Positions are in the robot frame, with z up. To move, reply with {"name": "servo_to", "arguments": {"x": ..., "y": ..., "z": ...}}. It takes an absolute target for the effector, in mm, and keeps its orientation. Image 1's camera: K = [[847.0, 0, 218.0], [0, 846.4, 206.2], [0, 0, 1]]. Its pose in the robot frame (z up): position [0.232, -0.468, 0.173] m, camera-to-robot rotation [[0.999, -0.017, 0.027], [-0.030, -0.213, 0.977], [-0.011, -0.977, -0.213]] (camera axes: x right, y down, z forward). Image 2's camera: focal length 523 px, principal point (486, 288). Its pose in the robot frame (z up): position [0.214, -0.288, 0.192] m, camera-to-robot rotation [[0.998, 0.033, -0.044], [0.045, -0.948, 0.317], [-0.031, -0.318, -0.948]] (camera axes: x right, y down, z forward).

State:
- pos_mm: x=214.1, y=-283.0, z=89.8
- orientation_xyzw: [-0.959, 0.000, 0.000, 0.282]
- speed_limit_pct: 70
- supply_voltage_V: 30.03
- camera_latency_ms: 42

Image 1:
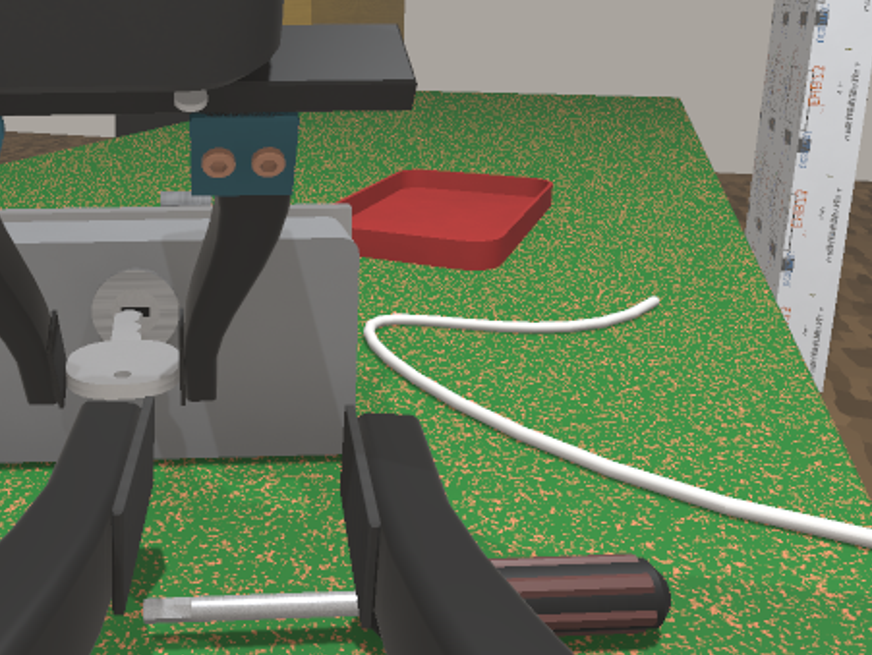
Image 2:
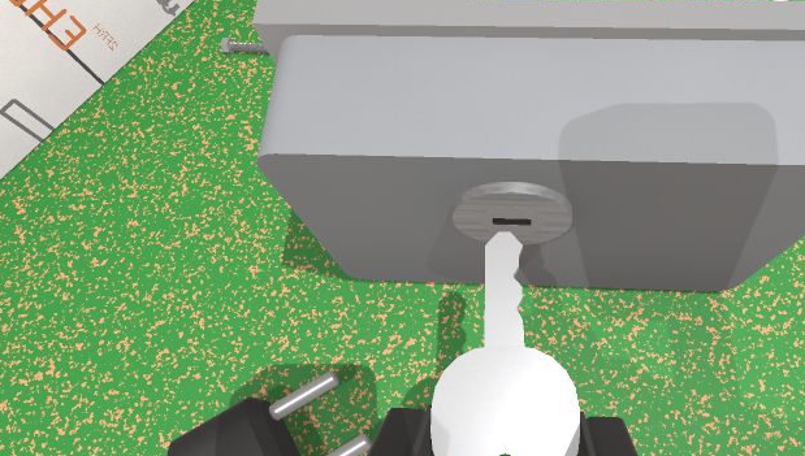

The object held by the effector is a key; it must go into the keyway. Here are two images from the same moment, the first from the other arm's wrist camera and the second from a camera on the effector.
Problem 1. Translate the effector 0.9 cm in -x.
{"name": "servo_to", "arguments": {"x": 205.1, "y": -283.0, "z": 89.8}}
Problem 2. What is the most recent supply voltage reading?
30.03 V
